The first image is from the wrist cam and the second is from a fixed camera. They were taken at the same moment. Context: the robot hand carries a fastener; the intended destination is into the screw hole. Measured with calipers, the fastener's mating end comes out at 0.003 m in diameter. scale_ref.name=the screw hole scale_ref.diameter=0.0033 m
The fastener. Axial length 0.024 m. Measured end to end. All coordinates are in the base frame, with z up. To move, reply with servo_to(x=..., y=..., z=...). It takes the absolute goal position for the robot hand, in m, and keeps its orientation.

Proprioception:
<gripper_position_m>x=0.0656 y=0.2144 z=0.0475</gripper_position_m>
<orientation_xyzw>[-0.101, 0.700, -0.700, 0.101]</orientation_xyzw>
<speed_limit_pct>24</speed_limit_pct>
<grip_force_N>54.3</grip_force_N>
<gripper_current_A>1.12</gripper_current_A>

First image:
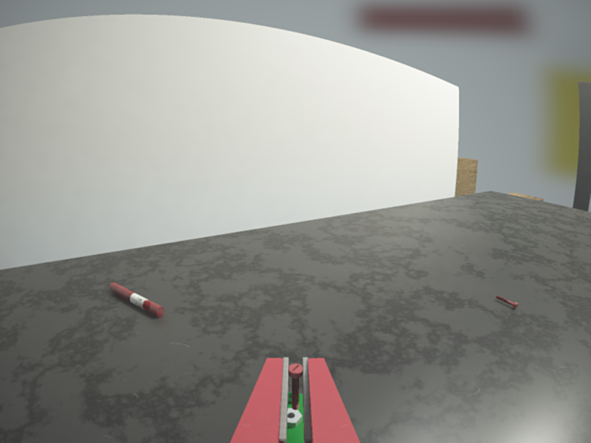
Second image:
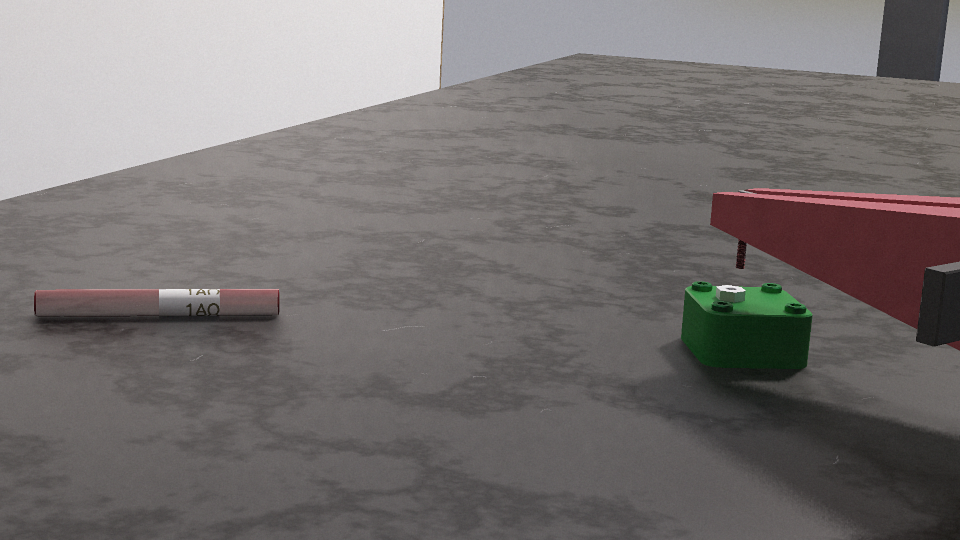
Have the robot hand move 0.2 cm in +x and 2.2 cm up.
servo_to(x=0.0676, y=0.2144, z=0.0695)
